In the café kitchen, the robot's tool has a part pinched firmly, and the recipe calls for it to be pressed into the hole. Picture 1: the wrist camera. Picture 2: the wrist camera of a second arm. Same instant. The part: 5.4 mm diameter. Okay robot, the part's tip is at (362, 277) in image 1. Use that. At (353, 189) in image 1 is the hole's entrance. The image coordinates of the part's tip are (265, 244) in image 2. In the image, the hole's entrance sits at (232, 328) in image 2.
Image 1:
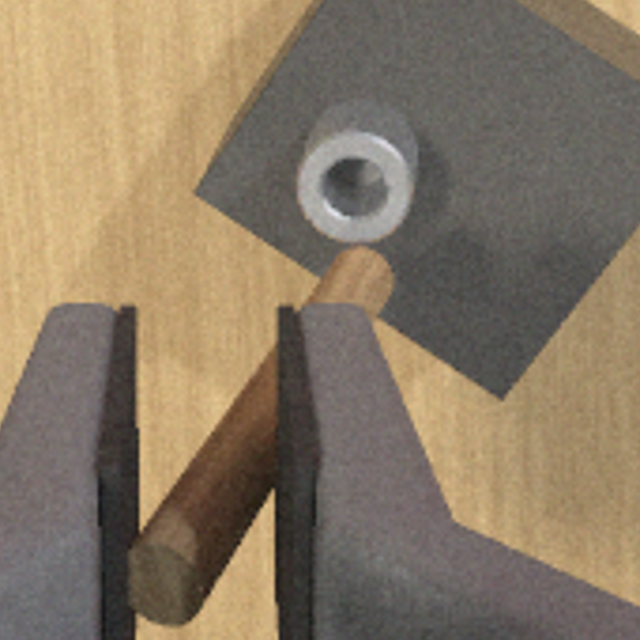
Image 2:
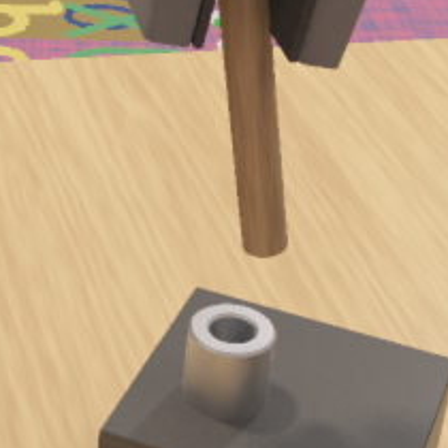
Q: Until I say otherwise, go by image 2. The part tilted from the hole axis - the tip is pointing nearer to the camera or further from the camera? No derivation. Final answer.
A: further

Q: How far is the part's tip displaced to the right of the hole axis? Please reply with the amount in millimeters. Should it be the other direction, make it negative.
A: 2.6

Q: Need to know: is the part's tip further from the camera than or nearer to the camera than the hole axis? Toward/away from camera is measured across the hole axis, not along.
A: nearer

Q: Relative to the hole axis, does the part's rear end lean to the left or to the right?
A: left

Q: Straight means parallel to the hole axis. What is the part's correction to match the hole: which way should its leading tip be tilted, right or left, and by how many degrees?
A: Left, 10 degrees
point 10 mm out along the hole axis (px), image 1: (343, 230)
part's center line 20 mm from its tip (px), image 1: (288, 390)
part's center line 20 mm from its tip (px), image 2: (252, 100)
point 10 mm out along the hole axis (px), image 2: (240, 261)
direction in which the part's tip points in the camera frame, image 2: [0.13, 0.80, 0.58]
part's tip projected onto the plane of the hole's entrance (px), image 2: (252, 338)
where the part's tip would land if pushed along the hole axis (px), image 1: (374, 215)

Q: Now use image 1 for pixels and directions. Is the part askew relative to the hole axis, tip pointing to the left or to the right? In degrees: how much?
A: 11 deg right

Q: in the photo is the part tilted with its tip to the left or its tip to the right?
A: right
